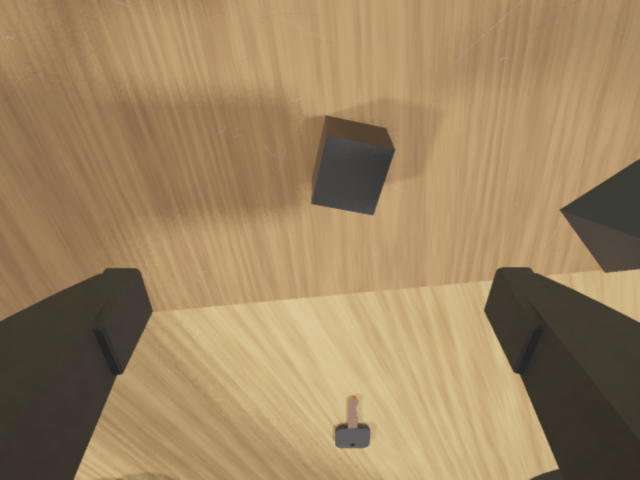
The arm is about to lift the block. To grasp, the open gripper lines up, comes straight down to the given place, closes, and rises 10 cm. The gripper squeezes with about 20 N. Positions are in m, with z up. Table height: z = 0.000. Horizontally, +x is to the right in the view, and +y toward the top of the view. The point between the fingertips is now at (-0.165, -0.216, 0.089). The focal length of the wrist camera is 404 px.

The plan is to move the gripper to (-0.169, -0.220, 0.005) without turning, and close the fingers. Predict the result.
It's held firmly, and lifts cleanly.

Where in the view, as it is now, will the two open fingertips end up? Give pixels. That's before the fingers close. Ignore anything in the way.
(213, 158) and (402, 158)

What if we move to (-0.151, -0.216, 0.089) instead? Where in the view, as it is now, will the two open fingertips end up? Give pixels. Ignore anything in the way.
(209, 290) and (550, 289)

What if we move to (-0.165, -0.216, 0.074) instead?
(167, 252) and (468, 252)
